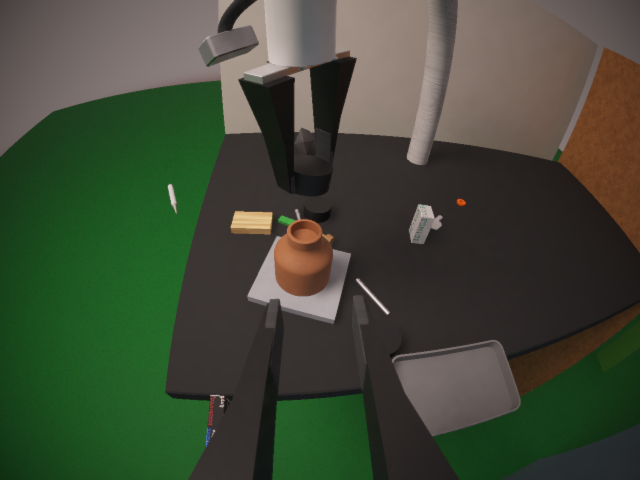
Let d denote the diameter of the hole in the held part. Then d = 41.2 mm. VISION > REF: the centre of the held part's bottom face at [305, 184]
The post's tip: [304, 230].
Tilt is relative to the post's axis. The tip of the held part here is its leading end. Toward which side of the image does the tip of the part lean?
Left
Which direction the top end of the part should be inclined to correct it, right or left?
It should be inclined to the left.
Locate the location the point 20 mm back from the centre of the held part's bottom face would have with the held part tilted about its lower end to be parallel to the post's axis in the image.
[306, 166]
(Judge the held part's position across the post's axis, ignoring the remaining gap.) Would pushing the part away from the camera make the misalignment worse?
No
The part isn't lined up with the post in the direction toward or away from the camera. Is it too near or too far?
Too near
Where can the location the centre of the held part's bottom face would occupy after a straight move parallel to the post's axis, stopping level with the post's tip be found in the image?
[302, 234]
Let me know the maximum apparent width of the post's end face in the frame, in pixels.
34 px
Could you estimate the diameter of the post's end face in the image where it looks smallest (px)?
23 px
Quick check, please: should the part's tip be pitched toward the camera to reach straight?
No
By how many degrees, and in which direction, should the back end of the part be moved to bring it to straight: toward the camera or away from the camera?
6°, toward the camera
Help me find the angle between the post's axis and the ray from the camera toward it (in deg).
46°
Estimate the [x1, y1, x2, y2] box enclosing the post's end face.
[287, 219, 321, 242]
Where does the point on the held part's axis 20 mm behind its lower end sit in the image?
[308, 165]
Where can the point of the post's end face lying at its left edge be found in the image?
[287, 229]
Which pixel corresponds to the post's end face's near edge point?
[304, 242]
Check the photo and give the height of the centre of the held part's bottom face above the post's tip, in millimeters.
67.7 mm
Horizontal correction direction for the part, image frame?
right
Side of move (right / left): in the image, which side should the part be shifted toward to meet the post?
Right
